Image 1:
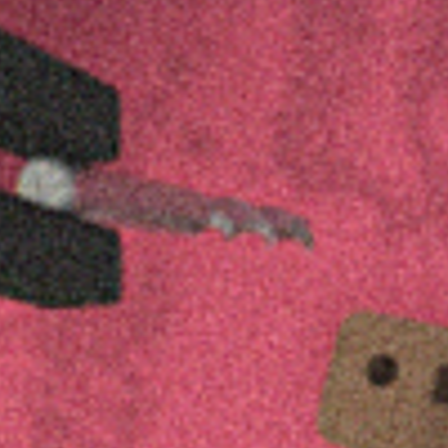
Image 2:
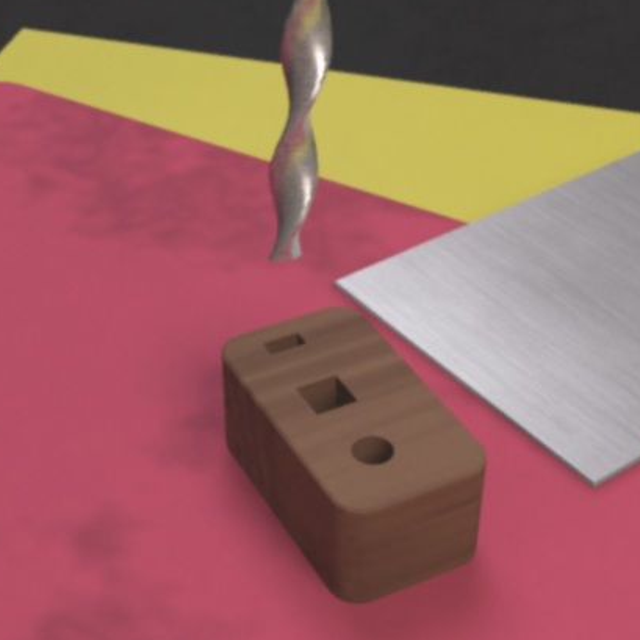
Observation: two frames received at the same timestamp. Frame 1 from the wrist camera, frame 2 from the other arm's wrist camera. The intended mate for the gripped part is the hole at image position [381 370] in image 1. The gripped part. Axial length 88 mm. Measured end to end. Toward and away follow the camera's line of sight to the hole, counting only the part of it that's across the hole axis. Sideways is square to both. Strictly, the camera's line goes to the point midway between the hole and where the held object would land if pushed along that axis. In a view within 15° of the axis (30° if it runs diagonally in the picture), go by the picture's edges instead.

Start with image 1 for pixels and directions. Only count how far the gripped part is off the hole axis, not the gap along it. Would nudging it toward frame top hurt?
Yes
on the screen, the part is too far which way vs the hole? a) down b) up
b
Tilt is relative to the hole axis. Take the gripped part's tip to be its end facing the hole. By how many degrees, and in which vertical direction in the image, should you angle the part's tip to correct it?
9° down
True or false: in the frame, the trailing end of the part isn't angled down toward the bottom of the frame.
False
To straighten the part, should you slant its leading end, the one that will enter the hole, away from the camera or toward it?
toward
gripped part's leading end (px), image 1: (304,233)
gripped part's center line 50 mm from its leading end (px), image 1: (185,212)
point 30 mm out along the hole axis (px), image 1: (316,337)
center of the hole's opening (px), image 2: (372,450)
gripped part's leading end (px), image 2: (285,255)
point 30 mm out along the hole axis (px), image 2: (378,312)
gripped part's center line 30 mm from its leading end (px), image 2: (305,53)
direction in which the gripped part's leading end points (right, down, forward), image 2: [-0.12, 0.89, 0.44]
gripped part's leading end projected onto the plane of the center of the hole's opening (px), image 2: (287,476)
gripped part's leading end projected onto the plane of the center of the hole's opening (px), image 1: (404,298)
